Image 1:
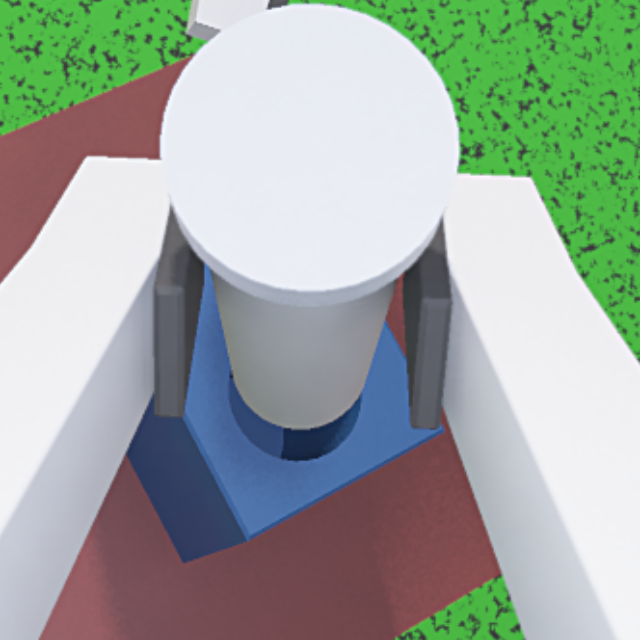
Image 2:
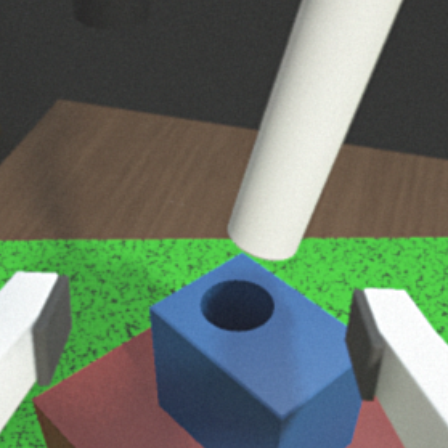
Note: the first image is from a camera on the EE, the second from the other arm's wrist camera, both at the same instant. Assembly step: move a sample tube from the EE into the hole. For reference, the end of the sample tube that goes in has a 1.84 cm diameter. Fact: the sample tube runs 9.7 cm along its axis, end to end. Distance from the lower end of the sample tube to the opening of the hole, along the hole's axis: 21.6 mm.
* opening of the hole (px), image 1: [295, 392]
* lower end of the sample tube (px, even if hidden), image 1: [299, 362]
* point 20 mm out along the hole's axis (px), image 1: [336, 366]
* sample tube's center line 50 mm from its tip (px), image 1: [303, 281]
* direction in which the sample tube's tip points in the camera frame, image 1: [-0.02, 0.19, 0.98]
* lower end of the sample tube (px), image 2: [261, 240]
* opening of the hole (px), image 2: [237, 304]
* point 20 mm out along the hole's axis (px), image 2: [239, 248]
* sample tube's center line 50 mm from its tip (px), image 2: [335, 43]
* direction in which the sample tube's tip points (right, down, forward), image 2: [-0.26, 0.71, 0.65]
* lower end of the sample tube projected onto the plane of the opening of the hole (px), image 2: [257, 301]
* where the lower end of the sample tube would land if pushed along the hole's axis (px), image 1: [258, 390]
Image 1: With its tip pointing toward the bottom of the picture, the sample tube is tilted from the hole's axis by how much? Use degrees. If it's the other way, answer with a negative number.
-2
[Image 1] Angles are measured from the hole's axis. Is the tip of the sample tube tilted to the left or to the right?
The tip is tilted to the right.
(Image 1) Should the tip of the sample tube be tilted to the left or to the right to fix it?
The tip should be tilted to the left.
